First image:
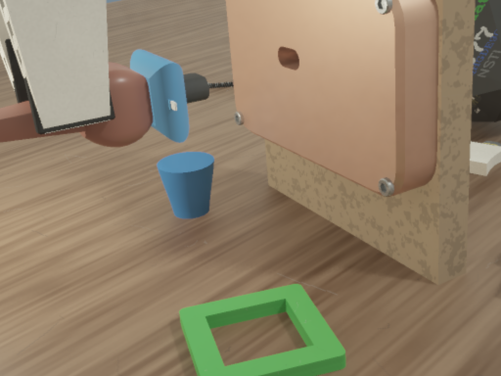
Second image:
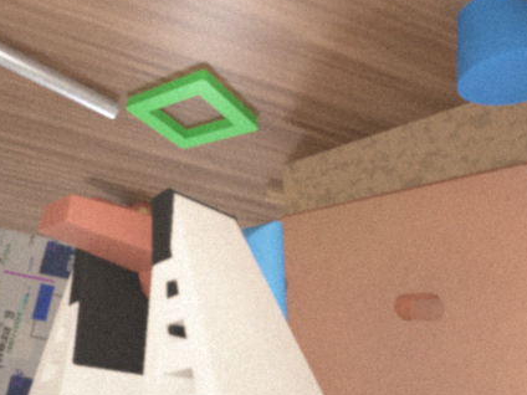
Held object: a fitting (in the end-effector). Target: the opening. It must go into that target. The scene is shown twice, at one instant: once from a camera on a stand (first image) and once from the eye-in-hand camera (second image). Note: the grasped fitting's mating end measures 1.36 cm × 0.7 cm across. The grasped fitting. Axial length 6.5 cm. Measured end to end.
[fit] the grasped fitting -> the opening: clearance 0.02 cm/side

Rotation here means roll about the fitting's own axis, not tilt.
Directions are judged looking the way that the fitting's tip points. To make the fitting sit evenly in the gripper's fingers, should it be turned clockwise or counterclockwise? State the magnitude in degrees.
11° counterclockwise
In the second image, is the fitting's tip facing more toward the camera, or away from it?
Away
